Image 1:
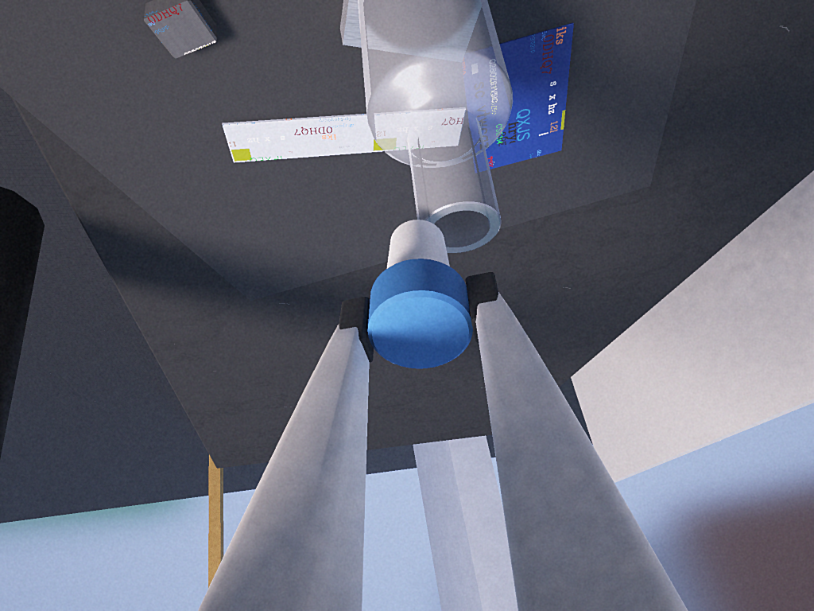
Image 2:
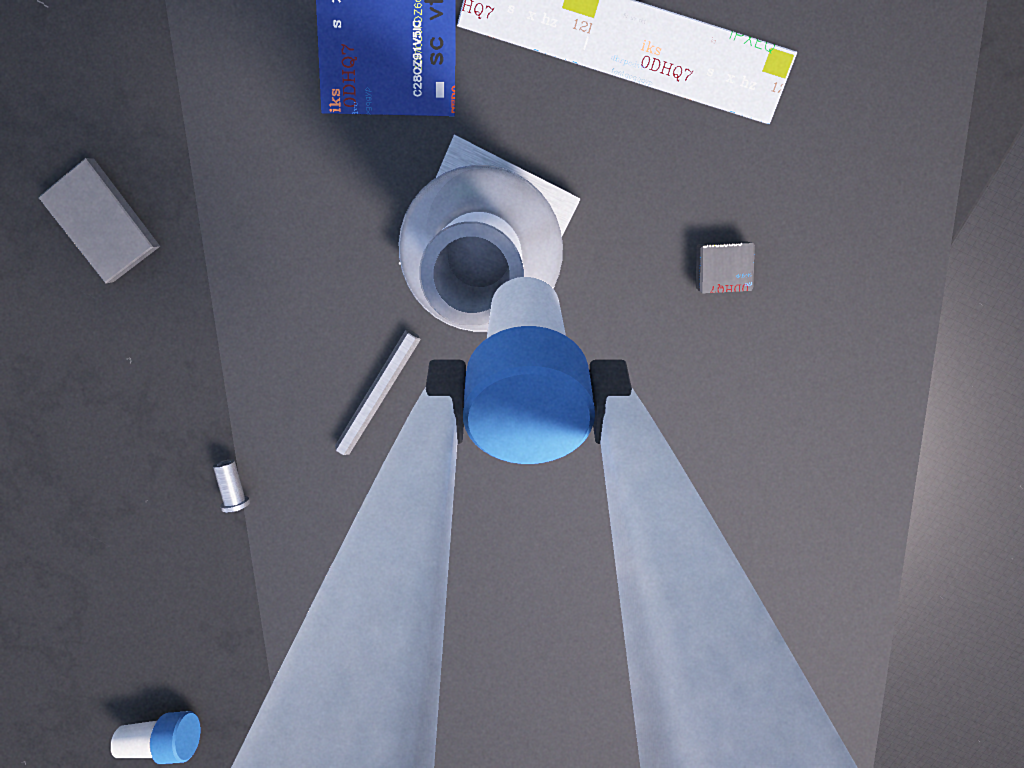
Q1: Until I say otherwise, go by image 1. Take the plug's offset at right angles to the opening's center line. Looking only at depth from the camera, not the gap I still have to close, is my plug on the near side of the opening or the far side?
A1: It's on the near side.
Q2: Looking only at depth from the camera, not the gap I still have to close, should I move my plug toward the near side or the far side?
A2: Toward the far side.
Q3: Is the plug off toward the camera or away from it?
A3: toward
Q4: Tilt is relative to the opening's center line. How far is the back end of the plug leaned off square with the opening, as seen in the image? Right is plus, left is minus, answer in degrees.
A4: -2°
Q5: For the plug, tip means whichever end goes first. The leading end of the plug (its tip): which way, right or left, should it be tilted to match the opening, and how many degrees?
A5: Left, 2°
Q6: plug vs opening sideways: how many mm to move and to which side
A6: 12.7 mm, right
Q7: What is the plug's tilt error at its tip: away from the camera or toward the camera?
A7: The tip is off by 22° away from the camera.
